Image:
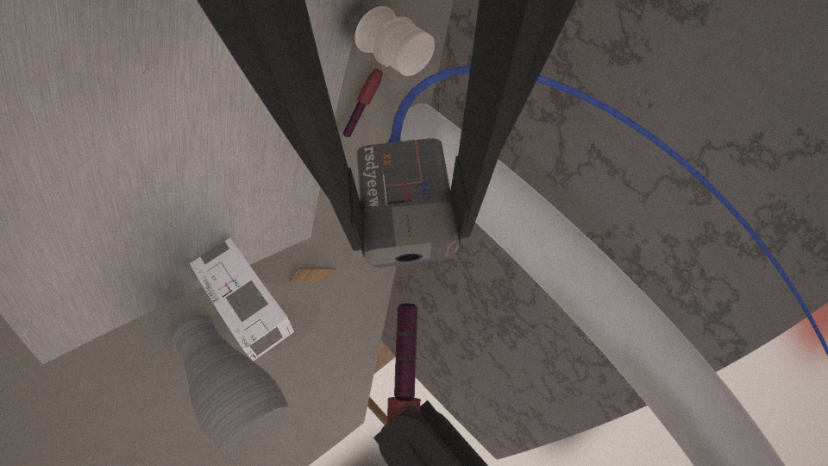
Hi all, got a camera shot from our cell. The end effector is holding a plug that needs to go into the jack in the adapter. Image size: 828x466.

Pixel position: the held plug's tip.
(407, 304)

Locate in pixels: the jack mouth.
(408, 257)

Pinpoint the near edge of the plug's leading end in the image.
(407, 303)

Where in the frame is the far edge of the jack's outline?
(409, 260)

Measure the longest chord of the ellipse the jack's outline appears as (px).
21

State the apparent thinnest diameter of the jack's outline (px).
6

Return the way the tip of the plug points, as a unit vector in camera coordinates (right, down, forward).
[0.03, -0.97, 0.25]

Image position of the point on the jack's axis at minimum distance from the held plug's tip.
(414, 302)

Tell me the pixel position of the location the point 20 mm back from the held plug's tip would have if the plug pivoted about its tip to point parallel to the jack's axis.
(415, 367)

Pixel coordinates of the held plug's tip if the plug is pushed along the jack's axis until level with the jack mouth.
(402, 259)

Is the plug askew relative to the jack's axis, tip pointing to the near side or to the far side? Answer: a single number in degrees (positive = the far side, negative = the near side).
-5

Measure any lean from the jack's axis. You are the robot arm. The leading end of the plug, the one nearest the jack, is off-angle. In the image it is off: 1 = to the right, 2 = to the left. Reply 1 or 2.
1

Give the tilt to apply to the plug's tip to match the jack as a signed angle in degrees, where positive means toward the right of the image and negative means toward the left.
-9°
